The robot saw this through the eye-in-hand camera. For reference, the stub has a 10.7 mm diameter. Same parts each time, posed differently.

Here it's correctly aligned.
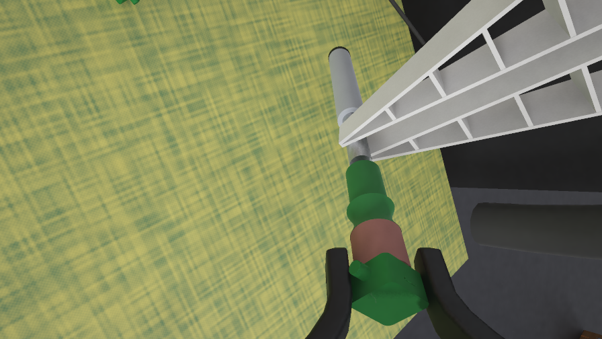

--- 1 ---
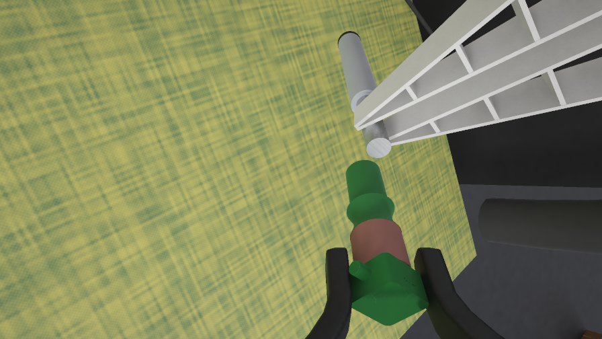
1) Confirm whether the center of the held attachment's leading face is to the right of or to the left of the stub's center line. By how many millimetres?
9 mm left

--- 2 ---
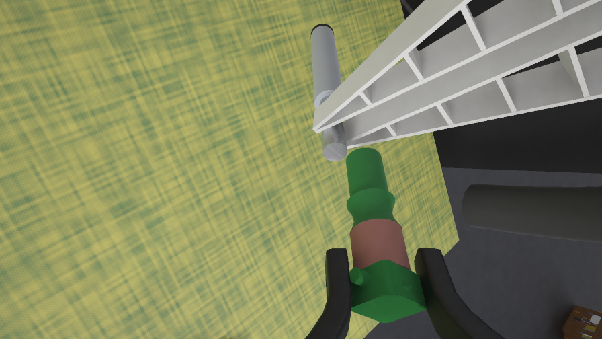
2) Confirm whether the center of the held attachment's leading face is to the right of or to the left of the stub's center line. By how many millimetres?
12 mm right
